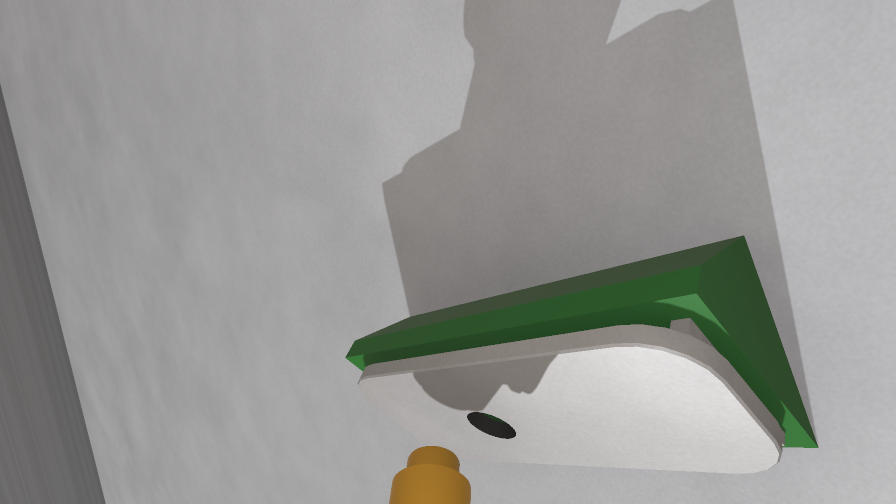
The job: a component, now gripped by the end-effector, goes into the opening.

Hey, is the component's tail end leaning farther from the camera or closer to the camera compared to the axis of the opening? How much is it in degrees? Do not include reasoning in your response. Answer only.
Closer, 18°
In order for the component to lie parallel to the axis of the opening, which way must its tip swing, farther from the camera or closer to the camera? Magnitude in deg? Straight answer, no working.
Closer, 18°
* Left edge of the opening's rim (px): (467, 415)
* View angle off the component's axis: 57°
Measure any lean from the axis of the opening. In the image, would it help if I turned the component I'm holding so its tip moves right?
Yes
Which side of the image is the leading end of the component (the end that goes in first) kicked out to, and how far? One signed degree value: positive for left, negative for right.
16°
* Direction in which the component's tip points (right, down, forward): [0.06, -0.59, 0.80]
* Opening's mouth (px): (491, 425)
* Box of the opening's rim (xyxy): [467, 412, 516, 438]
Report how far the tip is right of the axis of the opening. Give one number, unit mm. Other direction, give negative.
-9.0
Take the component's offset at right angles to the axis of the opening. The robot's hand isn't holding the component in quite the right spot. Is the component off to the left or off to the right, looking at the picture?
It's off to the left.
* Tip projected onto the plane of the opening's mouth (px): (454, 410)
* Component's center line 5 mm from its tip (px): (431, 482)
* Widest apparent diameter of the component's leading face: 49 px
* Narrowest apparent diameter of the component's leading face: 29 px
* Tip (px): (433, 460)
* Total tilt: 24°
